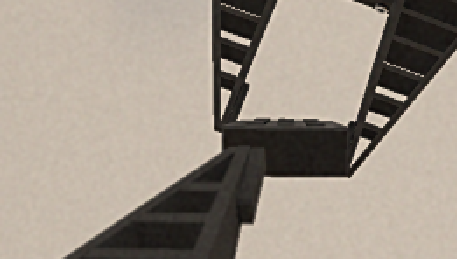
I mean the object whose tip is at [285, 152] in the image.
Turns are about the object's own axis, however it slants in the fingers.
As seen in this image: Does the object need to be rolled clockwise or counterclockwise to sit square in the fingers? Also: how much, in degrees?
Clockwise, 19 degrees

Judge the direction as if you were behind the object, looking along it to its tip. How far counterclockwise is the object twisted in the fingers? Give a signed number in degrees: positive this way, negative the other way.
-19

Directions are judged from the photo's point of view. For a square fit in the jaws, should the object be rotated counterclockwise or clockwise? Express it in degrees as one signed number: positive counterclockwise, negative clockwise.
-19
